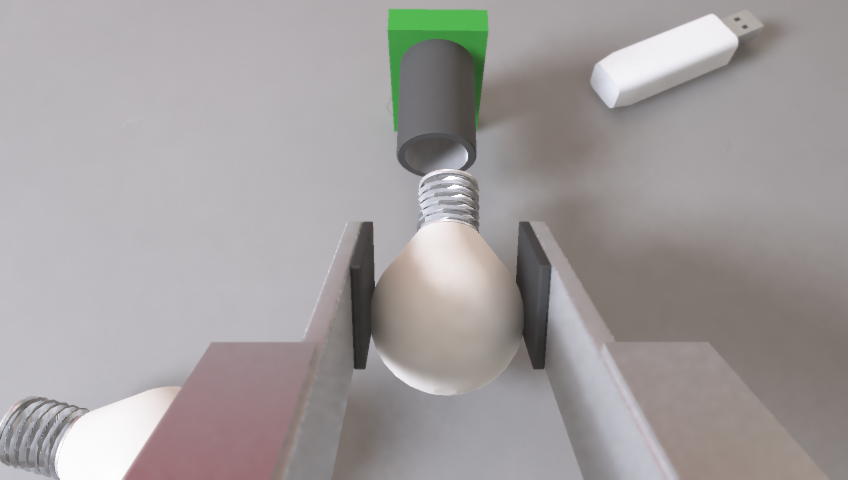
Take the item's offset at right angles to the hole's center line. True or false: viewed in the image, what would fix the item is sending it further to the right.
False

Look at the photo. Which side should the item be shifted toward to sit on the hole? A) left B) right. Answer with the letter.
A

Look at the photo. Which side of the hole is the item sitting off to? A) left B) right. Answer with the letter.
B

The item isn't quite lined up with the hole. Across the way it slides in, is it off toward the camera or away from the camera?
away

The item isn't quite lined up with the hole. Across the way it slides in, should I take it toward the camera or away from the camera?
toward

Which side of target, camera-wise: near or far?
Far.
